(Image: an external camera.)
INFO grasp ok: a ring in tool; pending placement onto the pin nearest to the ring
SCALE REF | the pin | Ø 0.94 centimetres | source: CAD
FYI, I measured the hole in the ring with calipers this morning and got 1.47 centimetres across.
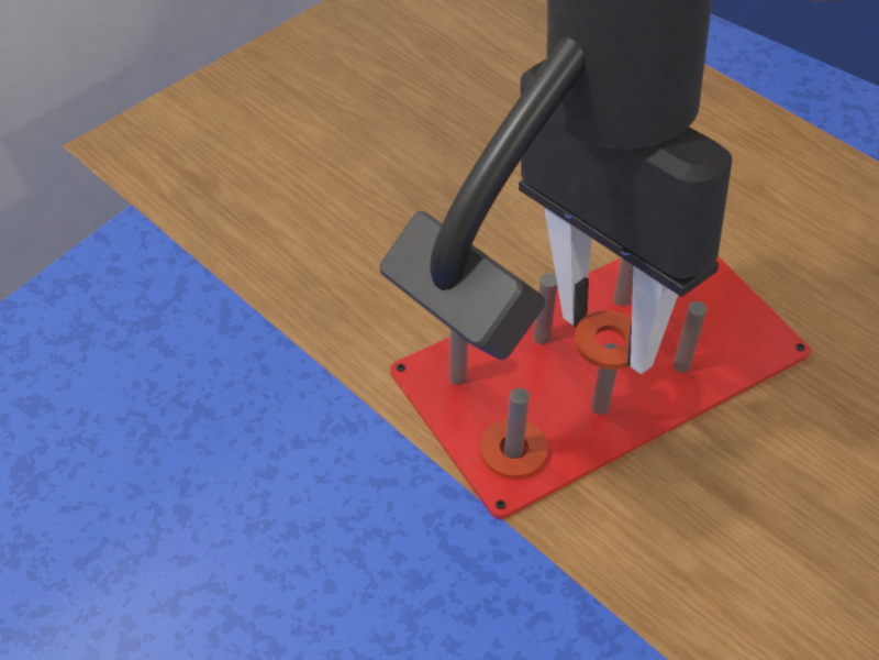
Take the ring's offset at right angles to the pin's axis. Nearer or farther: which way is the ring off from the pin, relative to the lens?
Farther
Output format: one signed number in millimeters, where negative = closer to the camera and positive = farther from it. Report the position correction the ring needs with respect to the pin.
-2.3
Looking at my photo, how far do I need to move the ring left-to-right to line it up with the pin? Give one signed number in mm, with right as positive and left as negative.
+1.9 mm
